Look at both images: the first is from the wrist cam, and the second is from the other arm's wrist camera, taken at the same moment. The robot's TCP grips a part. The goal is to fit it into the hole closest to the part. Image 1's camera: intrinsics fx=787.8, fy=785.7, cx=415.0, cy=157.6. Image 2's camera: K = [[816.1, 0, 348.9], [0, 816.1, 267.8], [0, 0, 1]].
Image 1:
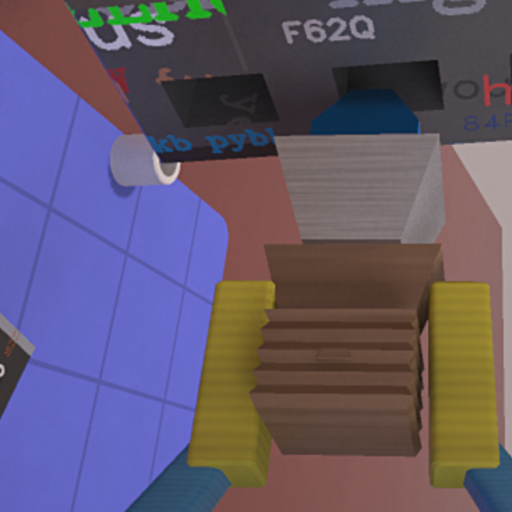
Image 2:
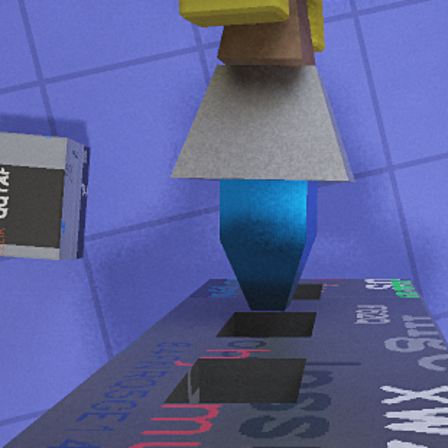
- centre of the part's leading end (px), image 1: (373, 98)
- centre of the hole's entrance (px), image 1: (389, 89)
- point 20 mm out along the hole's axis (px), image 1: (386, 177)
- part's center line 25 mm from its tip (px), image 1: (361, 212)
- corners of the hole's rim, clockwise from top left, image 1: (331, 67), (438, 59), (444, 109), (344, 116)
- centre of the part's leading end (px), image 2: (271, 307)
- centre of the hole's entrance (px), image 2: (269, 323)
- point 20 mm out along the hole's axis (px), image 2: (268, 187)
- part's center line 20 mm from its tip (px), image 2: (272, 173)
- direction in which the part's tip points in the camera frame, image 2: [-0.02, 1.00, 0.09]
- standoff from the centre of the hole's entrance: 2.0 mm
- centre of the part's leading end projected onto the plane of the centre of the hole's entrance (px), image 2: (271, 320)
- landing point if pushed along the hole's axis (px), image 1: (373, 90)

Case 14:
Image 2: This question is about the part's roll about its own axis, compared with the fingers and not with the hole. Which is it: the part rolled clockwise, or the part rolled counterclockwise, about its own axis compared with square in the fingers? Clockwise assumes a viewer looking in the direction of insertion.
counterclockwise

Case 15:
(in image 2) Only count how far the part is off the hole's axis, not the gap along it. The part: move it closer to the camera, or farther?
Closer

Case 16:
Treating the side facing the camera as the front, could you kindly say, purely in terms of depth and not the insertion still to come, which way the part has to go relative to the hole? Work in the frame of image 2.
Toward the front

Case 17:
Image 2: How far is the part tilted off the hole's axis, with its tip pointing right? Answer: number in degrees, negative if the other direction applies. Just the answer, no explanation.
-1.2

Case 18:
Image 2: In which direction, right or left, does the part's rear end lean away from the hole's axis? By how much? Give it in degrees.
1.2° right

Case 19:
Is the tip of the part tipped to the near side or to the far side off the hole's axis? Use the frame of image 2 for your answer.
near side

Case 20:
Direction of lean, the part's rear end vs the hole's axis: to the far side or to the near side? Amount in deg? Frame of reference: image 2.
1.7° to the far side

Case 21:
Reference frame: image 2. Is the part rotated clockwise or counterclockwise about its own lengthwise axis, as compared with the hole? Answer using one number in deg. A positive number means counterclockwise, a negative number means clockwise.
-2.5

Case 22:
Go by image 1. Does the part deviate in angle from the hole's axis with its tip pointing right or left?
right

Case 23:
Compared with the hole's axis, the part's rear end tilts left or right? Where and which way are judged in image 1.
left
